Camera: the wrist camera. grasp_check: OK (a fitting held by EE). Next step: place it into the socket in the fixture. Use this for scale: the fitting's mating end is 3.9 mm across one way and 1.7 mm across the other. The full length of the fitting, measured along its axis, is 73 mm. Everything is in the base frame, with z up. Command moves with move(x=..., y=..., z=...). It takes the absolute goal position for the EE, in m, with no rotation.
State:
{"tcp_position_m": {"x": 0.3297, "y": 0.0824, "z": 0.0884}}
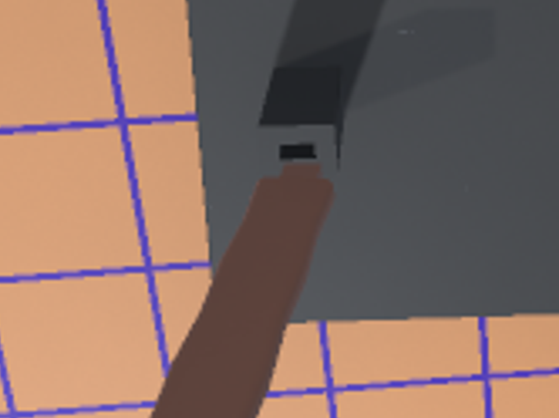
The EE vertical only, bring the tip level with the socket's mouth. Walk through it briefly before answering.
Now at {"x": 0.3297, "y": 0.0824, "z": 0.0884}
Move by {"x": 0.0000, "y": 0.0000, "z": -0.0119}
x: 0.3297 + 0.0000 = 0.3297
y: 0.0824 + 0.0000 = 0.0824
z: 0.0884 - 0.0119 = 0.0765
So: move(x=0.3297, y=0.0824, z=0.0765)
